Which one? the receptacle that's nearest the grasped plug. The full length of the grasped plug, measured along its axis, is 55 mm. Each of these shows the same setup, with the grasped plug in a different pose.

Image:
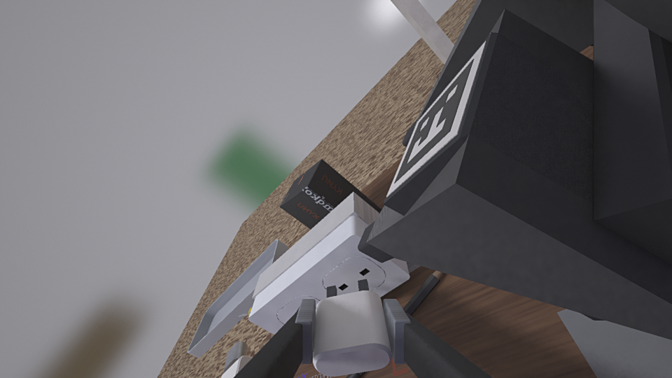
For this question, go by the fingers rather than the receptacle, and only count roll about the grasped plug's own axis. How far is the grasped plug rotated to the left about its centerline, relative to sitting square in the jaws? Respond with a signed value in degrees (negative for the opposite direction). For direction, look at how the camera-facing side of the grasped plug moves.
16

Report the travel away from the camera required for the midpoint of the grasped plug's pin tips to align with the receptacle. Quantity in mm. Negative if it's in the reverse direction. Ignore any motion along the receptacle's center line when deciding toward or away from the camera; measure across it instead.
4.9

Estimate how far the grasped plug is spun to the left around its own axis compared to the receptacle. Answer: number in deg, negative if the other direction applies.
-32

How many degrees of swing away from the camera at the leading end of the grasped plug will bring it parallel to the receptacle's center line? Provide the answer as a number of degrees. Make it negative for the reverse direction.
-3

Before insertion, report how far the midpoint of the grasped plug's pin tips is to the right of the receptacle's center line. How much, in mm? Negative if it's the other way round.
-4.6
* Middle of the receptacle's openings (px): [353, 279]
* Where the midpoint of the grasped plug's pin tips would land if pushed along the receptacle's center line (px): [347, 274]

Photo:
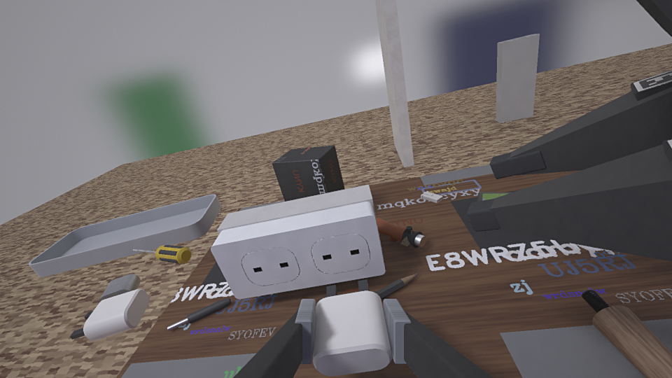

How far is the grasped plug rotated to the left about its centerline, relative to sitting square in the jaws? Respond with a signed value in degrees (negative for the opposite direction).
13

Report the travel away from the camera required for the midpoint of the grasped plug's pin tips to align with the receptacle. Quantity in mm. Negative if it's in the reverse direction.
-3.3

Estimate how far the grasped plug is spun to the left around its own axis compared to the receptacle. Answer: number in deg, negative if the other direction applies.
0

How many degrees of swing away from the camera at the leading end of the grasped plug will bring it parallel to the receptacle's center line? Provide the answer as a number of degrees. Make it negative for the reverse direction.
2

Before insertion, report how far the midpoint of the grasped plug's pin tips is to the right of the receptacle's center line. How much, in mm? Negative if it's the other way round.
3.6
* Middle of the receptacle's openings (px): [340, 254]
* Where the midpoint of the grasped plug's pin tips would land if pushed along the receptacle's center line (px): [345, 257]

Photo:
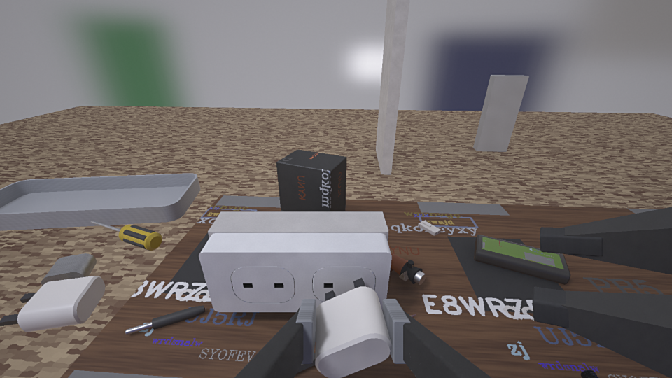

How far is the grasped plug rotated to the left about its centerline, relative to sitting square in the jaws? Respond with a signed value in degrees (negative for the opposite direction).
27

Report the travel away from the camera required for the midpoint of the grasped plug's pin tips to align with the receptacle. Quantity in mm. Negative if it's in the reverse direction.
2.0

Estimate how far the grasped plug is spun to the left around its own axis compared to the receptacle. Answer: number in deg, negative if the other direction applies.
27

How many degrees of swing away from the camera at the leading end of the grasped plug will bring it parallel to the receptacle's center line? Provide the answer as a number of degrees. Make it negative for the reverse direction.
-6

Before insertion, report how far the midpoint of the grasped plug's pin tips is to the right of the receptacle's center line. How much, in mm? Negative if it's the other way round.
0.2
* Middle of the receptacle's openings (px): [343, 285]
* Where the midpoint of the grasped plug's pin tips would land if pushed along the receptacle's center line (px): [344, 283]

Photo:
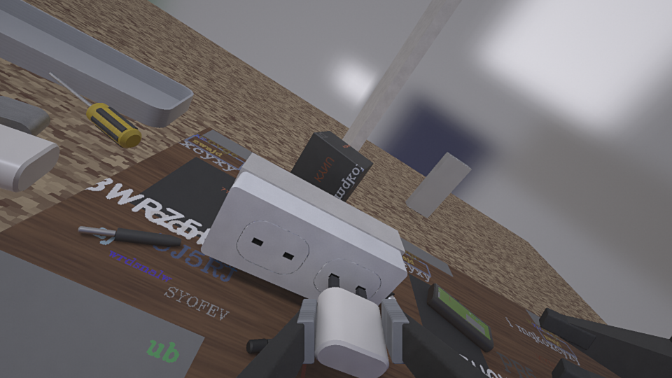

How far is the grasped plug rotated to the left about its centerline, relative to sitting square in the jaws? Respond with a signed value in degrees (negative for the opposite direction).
-31

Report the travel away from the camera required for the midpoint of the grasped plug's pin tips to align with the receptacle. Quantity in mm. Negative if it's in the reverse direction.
0.0

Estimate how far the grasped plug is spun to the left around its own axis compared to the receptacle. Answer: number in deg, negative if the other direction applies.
0

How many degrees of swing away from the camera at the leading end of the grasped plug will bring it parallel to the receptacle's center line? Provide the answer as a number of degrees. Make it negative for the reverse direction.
0

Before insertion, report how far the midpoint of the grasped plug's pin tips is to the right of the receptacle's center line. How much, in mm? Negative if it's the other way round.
0.0
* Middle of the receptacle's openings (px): [347, 283]
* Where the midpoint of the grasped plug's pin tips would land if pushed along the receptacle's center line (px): [347, 283]

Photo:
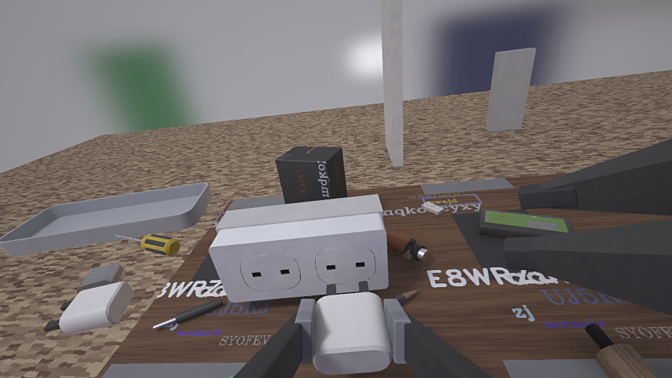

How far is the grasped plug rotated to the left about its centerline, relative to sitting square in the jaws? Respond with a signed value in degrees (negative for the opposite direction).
7

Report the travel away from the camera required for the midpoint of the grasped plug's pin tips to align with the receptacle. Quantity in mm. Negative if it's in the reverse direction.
0.0

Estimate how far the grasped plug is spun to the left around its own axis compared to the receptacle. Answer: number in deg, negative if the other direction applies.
0

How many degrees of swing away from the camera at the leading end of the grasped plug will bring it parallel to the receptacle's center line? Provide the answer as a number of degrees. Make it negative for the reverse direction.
0

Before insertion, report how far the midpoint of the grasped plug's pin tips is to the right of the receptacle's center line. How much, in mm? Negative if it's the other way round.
0.2
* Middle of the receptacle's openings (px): [345, 266]
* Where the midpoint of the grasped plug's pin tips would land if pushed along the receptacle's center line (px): [345, 266]

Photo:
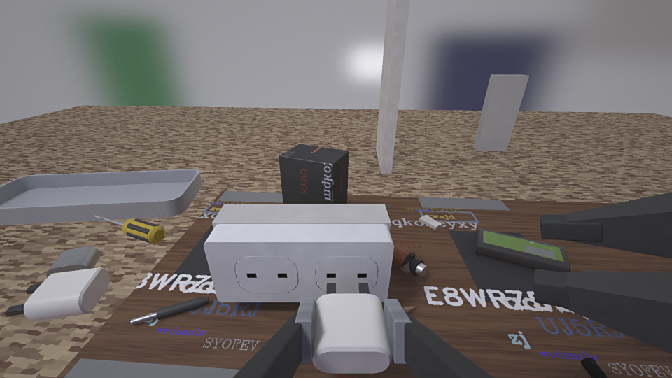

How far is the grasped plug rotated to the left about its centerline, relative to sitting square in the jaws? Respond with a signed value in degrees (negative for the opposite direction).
0

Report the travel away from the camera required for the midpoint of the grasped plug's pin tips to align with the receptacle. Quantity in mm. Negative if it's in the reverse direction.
0.0

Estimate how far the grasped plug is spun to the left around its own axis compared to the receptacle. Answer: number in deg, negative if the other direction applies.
0

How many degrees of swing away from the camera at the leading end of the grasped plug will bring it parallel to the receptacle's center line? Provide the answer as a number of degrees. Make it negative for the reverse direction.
0

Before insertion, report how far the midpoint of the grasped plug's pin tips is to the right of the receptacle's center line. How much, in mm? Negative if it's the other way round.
0.0
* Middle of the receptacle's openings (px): [346, 275]
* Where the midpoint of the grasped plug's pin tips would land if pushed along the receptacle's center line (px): [346, 275]

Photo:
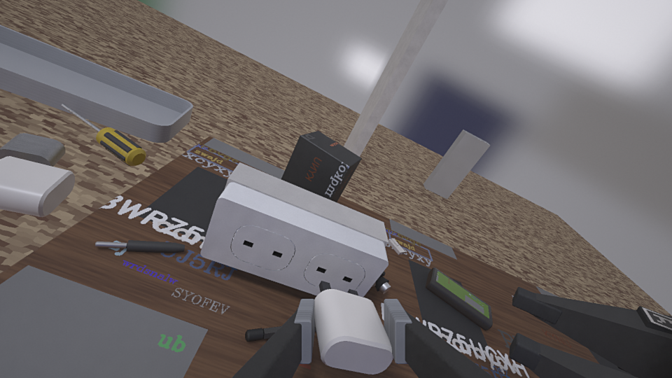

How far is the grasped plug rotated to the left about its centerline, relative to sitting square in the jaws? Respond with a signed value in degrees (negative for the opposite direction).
-27

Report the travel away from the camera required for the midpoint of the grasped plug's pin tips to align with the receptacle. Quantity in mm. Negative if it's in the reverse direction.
6.3

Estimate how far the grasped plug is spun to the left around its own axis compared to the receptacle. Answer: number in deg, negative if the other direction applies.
-2

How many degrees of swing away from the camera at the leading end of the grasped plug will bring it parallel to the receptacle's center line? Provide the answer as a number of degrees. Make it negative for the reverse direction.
-8

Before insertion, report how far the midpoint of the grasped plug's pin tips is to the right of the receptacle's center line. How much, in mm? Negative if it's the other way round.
2.6
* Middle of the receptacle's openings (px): [334, 274]
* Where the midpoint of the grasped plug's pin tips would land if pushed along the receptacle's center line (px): [338, 268]
